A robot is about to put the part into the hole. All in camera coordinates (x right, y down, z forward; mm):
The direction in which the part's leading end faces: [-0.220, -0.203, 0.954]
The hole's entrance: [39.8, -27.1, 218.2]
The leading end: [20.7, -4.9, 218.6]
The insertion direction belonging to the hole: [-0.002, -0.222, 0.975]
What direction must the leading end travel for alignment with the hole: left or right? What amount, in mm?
right, 19.1 mm
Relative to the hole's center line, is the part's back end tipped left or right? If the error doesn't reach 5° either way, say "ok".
right
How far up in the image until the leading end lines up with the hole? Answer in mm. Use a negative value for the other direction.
21.8
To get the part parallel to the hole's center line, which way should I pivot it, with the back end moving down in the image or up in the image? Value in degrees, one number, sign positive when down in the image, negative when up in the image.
1
